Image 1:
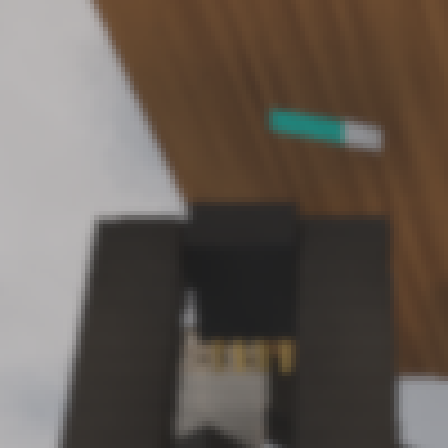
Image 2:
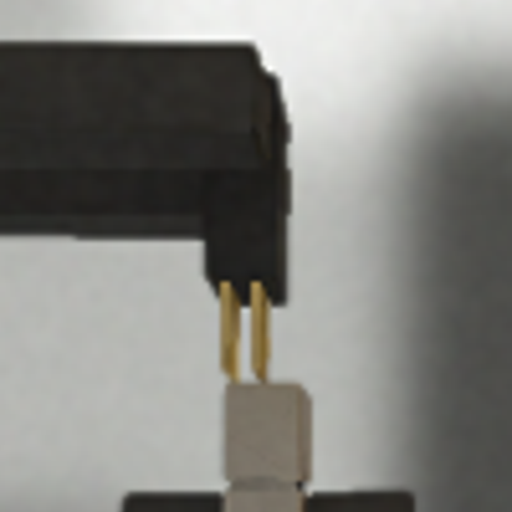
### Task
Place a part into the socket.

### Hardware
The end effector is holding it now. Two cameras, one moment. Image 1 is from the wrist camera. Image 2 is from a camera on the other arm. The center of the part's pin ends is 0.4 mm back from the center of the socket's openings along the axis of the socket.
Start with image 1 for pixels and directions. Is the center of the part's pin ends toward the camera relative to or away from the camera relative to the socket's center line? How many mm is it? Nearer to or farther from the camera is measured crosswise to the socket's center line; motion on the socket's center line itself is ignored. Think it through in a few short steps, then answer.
Image 1: tip at [253, 361], socket at [216, 350]
Image 2: tip at [245, 377], socket at [270, 388]
Let g be the gap along the axis, d the offset away from image 1's camera, and s the offset to the right in image 1
s ≈ 4.3 mm
In image 1 it looks -1.3 mm out along the axis: 0.6 g + 0.8 d - 0.02 s = -1.3
In image 2 it looks 0.8 mm out along the axis: 1.0 g + 0.09 s = 0.8
Solving: g = 0.4 mm, d = -1.8 mm
Final answer: Toward, 1.8 mm
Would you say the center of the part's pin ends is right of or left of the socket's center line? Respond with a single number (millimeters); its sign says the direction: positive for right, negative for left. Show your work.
Tip at [253, 361], socket at [216, 350]
Gap along the axis ≈ 0.4 mm
Pushed straight in, it lands at [253, 363]
Its miss has a component of 36.9 px right
Scale that way ≈ 8.65 px/mm
Offset = 36.9 / 8.65 = 4.3 mm
Final answer: 4.3
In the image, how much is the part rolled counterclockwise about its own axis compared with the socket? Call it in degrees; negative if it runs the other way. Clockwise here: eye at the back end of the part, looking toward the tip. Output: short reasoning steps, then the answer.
Across its tip, its midline runs from [216, 361] to [289, 361]
Matched to the socket, that would run from [216, 361] to [289, 361]
So it's rolled about 0°
Final answer: 0
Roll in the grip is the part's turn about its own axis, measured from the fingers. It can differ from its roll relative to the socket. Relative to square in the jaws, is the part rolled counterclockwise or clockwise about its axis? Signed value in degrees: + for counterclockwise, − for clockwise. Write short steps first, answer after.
Across its tip, its midline runs from [216, 361] to [289, 361]
Square in the fingers, that would run from [216, 361] to [289, 361]
So it's rolled about 0°
Final answer: 0
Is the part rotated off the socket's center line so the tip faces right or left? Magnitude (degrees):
Right, 4 deg
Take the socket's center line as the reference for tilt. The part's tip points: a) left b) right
b
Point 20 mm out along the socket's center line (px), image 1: [213, 233]
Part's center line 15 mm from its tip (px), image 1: [245, 276]
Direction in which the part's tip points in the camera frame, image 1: [0.02, 0.61, 0.79]
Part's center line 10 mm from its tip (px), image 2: [247, 258]
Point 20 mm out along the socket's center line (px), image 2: [272, 153]
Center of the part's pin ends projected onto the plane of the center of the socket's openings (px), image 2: [245, 382]
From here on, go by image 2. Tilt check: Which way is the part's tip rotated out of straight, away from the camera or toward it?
The tip is rotated 4° toward the camera.
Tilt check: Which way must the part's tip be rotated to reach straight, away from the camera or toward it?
The tip must be rotated 4° away from the camera.
